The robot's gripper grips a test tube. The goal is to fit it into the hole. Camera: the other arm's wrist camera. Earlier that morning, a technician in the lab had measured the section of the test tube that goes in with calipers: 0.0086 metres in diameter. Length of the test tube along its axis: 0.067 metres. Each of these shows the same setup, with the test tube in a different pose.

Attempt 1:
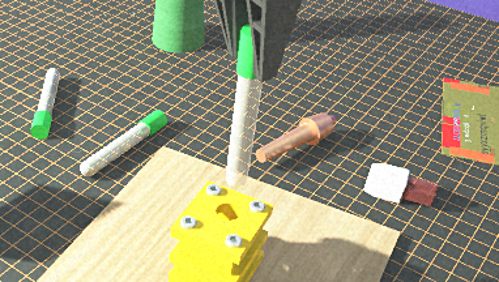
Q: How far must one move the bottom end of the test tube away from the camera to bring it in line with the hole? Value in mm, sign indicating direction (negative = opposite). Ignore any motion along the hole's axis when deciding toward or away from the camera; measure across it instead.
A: +3.1

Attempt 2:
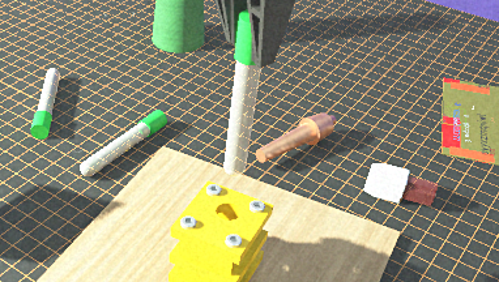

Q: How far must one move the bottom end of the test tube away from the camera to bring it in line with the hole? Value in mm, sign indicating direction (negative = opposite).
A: +0.1

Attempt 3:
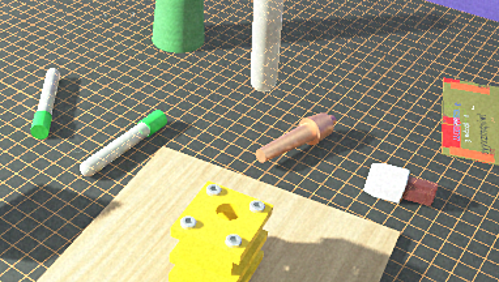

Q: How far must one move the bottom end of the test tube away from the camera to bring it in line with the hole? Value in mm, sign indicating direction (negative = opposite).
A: +11.6

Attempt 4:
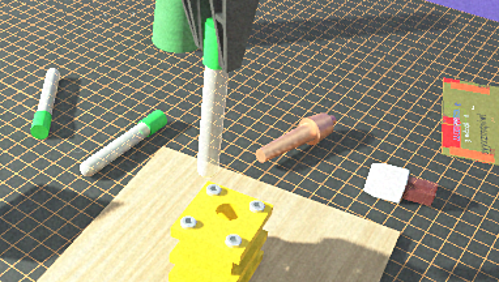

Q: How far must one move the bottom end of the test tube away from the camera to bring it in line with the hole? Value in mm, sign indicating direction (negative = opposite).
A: -2.0
